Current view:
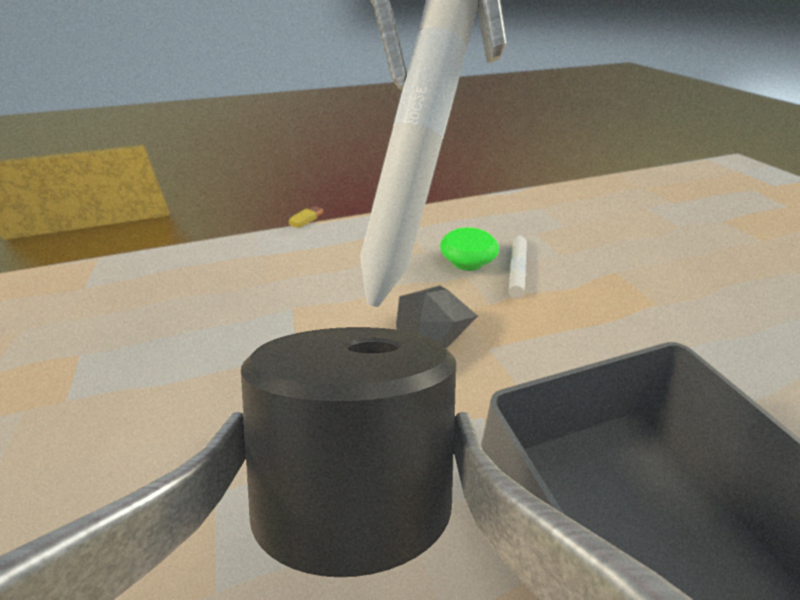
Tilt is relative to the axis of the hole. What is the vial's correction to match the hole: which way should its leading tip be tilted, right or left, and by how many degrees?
Right, 14.9 degrees

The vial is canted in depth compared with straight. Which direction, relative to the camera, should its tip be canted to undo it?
Away from the camera
